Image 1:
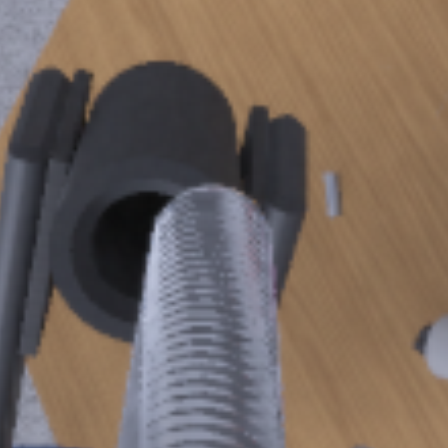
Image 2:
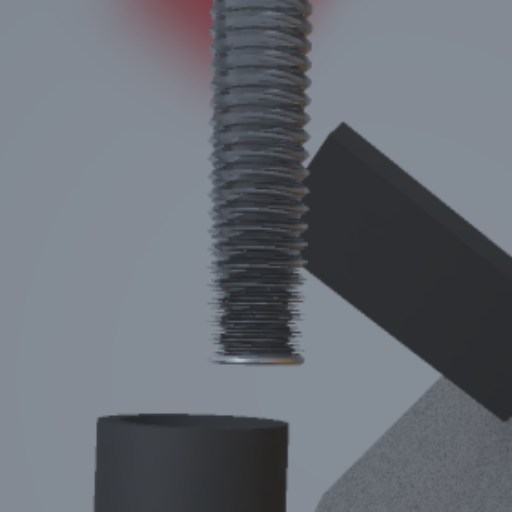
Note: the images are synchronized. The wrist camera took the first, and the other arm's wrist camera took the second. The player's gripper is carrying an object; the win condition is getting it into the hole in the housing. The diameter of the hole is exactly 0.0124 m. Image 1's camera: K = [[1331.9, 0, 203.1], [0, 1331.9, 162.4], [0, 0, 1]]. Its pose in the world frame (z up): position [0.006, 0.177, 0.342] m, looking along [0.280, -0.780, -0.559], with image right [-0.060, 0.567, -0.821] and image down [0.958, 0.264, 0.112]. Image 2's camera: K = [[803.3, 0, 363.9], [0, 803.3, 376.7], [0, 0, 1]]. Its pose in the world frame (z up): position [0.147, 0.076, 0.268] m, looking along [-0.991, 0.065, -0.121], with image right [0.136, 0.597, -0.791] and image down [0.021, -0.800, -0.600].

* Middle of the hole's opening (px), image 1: (147, 253)
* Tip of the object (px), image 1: (212, 238)
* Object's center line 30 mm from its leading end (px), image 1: (205, 375)
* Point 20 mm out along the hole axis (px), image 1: (139, 328)
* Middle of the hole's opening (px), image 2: (195, 420)
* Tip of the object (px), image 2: (255, 363)
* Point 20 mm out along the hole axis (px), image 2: (202, 242)
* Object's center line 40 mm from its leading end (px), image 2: (261, 21)
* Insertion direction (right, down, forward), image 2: [-0.04, 1.00, 0.02]
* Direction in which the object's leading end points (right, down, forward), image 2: [-0.02, 1.00, 0.04]
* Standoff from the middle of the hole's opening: 7 mm
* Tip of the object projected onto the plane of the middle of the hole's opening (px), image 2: (253, 419)
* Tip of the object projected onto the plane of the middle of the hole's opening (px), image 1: (211, 217)
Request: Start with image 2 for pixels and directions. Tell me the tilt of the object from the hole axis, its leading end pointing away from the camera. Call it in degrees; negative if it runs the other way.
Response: 1.4
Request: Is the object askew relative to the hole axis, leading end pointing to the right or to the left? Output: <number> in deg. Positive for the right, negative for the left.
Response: 1.3
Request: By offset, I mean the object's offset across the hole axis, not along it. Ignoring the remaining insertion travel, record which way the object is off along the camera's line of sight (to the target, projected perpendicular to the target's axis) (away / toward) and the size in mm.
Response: Away, 4 mm
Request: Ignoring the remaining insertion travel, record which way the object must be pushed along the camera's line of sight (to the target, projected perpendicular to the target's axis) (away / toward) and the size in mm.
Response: Toward, 4 mm
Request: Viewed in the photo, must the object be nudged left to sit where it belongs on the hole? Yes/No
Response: Yes
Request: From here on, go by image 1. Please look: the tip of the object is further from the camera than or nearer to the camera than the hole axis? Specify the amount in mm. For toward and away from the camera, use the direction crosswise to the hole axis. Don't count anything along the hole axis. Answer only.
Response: Nearer, 4 mm
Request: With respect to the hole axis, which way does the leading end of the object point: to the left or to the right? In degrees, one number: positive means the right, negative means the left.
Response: 1.3
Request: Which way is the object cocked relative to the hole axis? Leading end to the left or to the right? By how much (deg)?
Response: Right, 1.3°
